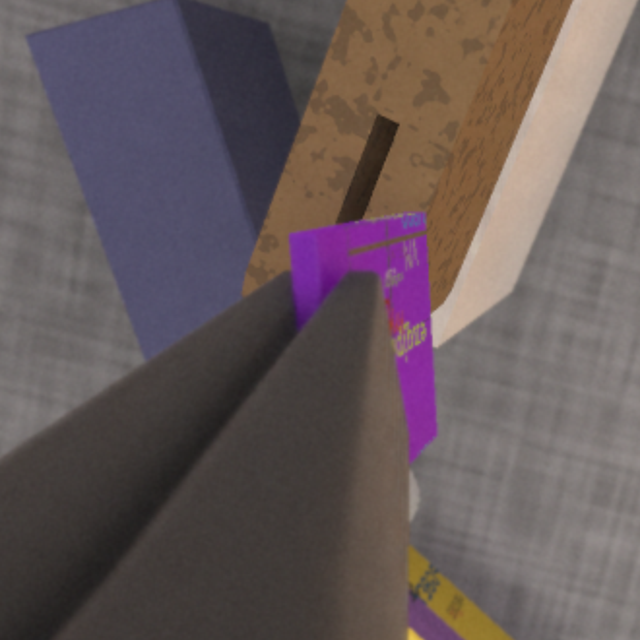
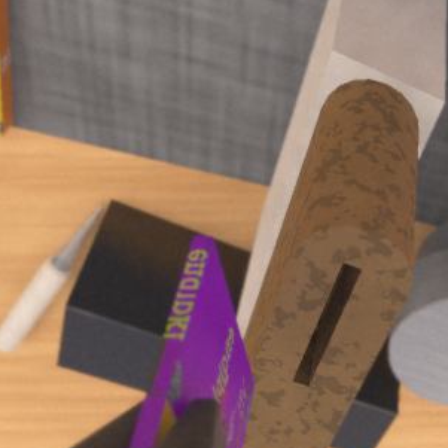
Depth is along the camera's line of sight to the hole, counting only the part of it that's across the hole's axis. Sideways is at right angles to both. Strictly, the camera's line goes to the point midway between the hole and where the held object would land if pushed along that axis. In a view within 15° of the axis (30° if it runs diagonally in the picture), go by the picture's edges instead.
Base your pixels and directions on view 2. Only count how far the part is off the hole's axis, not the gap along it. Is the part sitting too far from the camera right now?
No

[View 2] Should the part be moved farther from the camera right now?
Yes

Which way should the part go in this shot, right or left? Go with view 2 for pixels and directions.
It should go right.

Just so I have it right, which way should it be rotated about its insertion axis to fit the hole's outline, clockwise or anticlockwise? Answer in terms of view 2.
Clockwise

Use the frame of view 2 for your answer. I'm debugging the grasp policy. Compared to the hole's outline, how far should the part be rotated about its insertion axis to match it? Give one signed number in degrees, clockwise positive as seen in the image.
25°

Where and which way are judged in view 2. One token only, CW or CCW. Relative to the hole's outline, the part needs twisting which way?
CW
